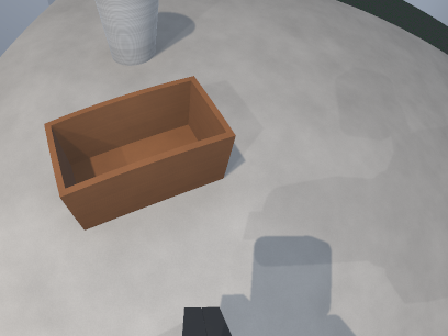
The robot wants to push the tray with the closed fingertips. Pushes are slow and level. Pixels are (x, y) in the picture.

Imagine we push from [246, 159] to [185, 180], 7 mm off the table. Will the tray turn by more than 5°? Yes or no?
Yes
